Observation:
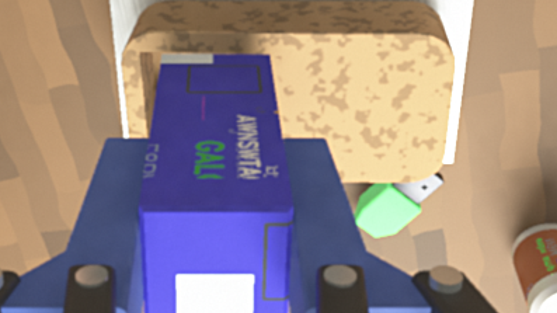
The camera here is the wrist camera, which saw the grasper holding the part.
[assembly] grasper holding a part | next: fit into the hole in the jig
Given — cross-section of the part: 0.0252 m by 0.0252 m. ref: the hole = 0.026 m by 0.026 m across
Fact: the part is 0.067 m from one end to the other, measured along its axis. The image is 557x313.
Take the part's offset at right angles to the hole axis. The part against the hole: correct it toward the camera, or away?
away
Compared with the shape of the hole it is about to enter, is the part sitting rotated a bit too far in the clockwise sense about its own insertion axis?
Yes
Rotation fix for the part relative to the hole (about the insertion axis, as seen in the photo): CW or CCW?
CCW
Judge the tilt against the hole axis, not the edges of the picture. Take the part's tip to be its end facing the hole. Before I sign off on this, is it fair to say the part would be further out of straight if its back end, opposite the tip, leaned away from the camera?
No
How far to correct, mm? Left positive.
5.1 mm
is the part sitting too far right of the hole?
yes
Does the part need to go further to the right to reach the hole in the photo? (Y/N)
N
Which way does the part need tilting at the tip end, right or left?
Right
